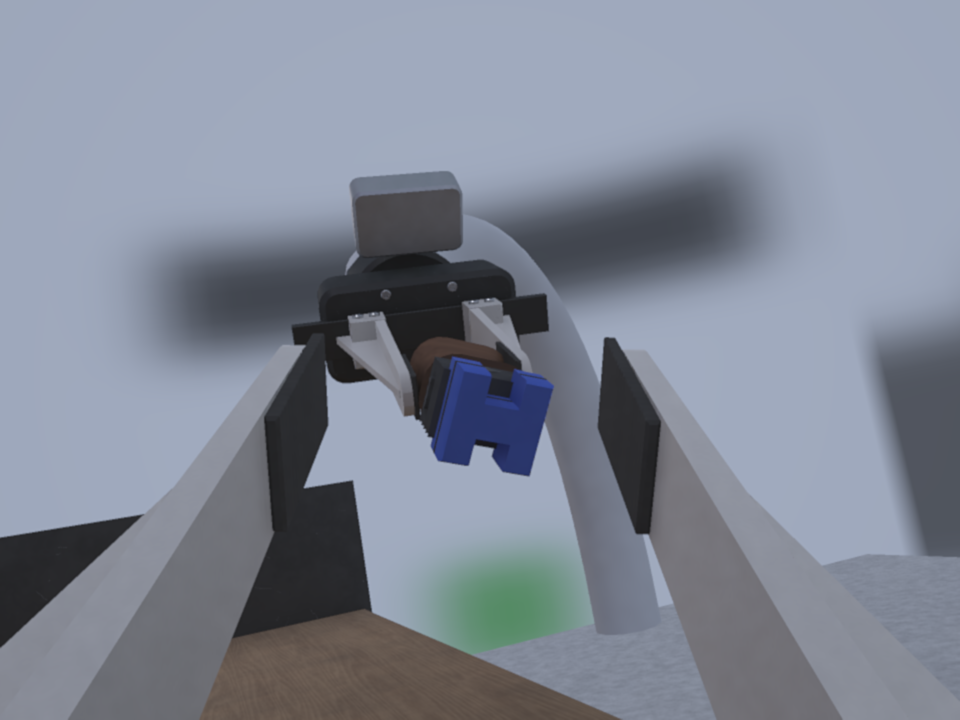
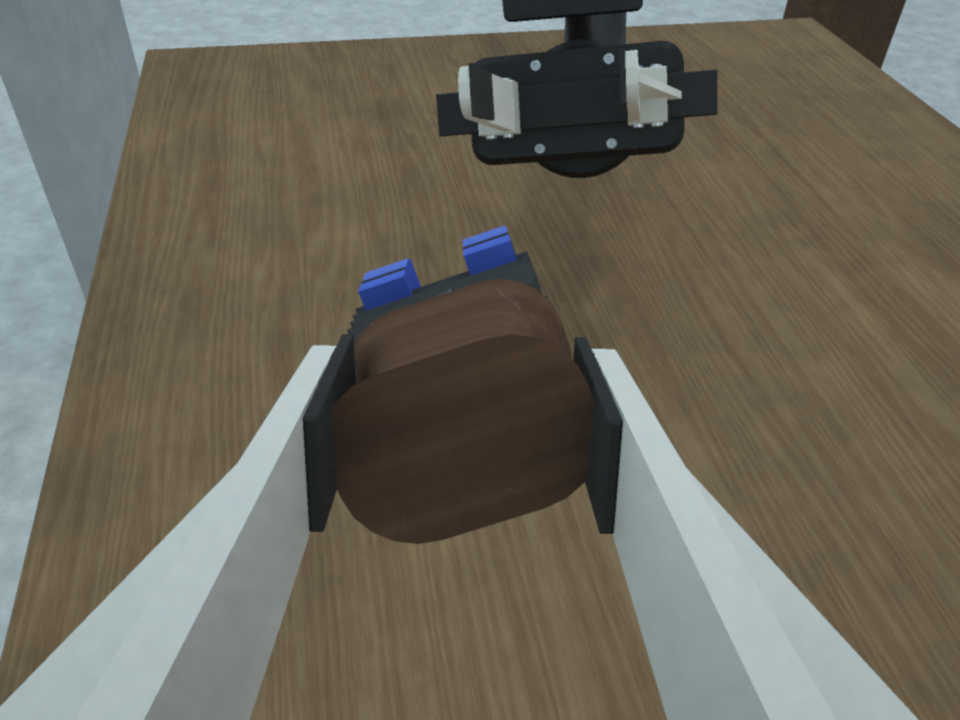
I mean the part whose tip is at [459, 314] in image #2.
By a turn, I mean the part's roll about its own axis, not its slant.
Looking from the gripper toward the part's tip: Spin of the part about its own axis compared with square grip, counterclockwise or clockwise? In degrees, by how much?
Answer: counterclockwise, 19.6°
